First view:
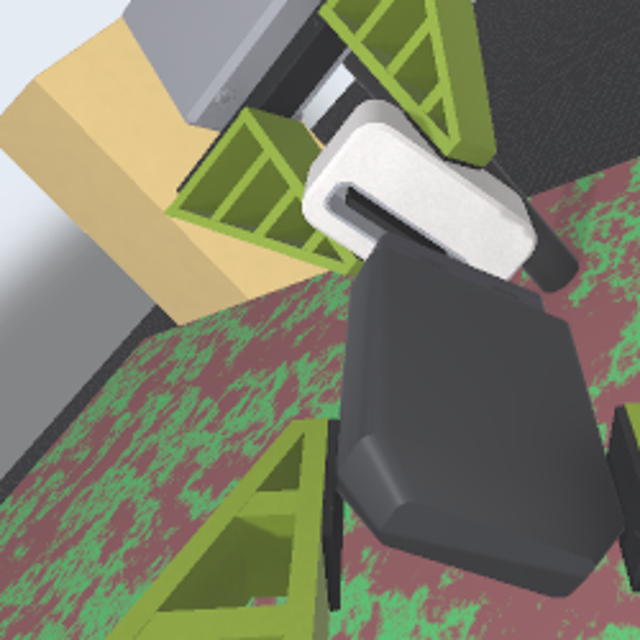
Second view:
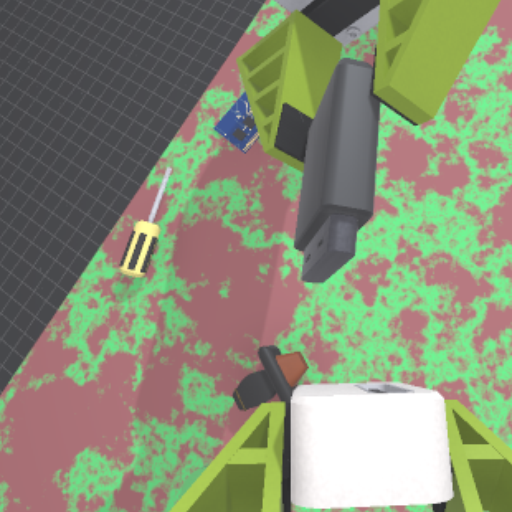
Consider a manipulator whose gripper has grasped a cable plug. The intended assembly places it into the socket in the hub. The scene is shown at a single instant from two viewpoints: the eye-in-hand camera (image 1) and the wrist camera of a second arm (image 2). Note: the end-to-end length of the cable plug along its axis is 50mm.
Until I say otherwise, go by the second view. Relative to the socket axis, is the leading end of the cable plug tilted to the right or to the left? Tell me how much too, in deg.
left, 7 degrees

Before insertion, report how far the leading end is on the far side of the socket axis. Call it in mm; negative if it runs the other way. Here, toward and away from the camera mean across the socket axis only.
3.7

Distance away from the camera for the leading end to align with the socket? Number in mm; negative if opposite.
-3.7

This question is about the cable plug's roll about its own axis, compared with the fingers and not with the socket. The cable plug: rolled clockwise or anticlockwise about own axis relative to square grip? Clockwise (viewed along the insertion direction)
clockwise

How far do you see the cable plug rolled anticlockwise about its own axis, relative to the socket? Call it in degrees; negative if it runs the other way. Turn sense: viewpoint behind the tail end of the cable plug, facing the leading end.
10
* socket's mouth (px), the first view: (397, 236)
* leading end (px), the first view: (458, 275)
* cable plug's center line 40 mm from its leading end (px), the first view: (480, 478)
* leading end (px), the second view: (324, 269)
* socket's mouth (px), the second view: (380, 387)
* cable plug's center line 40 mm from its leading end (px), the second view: (340, 119)
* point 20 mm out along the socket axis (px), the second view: (374, 289)
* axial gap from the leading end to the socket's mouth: 25.3 mm
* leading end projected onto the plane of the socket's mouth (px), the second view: (327, 388)
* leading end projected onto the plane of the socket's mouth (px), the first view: (447, 211)

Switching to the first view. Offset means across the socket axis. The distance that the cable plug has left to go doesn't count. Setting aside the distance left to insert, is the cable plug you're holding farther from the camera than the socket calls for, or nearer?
Nearer

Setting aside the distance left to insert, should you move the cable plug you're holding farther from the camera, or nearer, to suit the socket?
Farther
